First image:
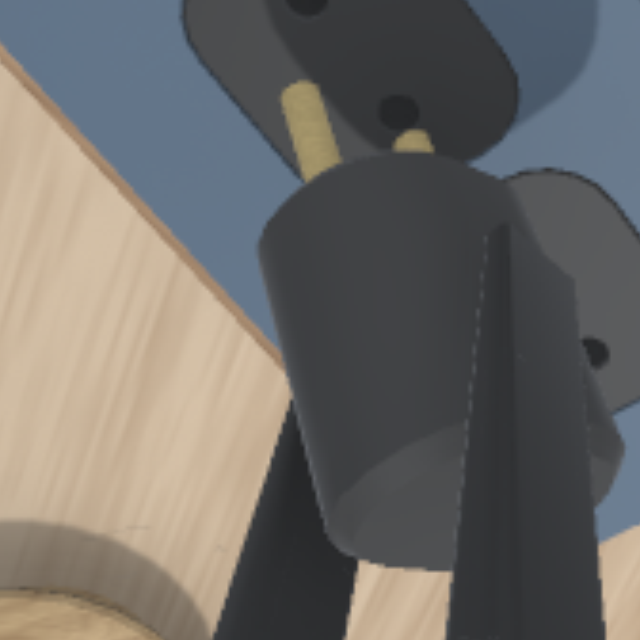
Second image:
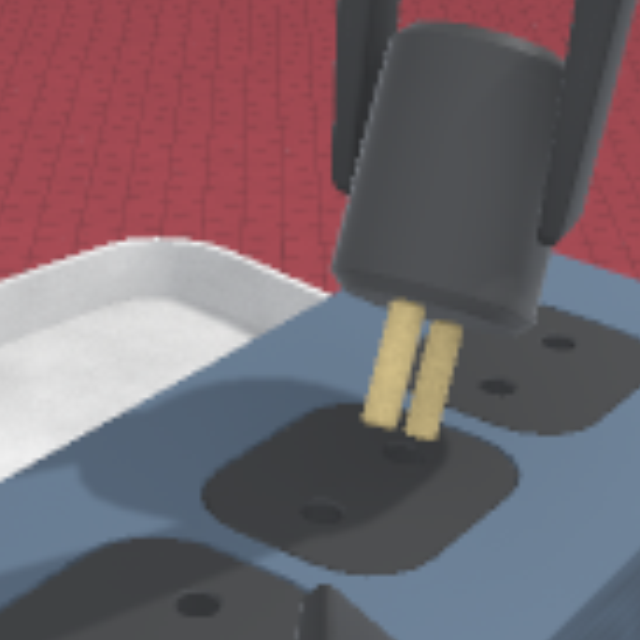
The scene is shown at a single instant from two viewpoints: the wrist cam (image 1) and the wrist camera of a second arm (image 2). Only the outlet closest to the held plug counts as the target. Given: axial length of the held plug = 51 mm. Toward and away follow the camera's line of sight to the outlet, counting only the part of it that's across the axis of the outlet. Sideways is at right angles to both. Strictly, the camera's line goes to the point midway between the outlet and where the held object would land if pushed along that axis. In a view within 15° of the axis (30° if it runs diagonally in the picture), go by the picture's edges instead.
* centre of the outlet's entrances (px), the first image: [352, 58]
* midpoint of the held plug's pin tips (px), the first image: [356, 116]
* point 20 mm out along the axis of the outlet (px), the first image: [322, 144]
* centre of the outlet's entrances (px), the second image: [364, 481]
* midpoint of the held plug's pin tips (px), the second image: [399, 432]
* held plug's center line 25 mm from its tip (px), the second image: [446, 244]
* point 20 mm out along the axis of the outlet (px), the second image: [380, 342]
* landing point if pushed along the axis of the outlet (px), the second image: [394, 471]
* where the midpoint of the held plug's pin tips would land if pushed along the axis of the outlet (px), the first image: [364, 92]
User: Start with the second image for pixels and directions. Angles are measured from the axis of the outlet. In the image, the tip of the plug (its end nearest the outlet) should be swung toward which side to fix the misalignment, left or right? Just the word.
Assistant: right
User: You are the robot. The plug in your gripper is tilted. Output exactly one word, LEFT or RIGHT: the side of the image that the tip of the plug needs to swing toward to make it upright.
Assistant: RIGHT
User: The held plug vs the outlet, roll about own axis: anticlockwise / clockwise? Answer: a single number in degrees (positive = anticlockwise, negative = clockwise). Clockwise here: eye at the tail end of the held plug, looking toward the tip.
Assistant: 10
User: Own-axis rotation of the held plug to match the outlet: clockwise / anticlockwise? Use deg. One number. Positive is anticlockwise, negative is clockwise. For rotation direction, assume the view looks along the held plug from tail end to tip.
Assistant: -10
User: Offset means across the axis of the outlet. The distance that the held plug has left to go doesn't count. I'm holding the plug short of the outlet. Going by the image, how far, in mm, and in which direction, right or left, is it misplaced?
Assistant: 3.7 mm, right
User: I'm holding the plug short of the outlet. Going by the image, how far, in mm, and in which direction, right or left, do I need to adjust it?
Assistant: 3.7 mm, left
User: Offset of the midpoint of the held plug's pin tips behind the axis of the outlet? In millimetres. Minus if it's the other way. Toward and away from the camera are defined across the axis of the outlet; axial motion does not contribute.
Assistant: 3.3
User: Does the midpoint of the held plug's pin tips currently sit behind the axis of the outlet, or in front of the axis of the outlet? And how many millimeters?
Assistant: 3.3 mm behind
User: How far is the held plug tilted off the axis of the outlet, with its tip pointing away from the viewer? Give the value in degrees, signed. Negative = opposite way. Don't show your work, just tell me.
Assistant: -30
